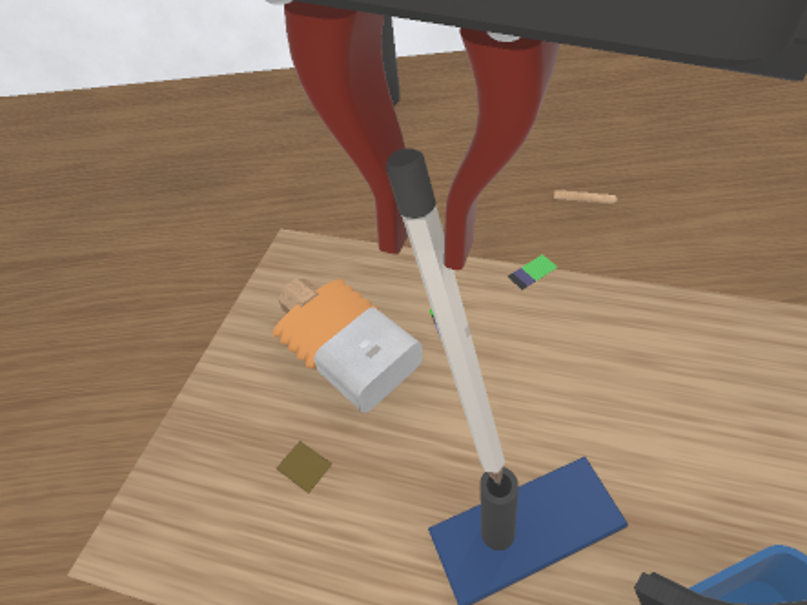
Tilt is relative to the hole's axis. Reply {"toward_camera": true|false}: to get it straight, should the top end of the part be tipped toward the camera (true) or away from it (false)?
{"toward_camera": true}
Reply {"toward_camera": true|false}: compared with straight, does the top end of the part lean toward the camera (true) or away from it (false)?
{"toward_camera": false}
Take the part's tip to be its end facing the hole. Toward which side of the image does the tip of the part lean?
Right
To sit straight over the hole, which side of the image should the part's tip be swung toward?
Left
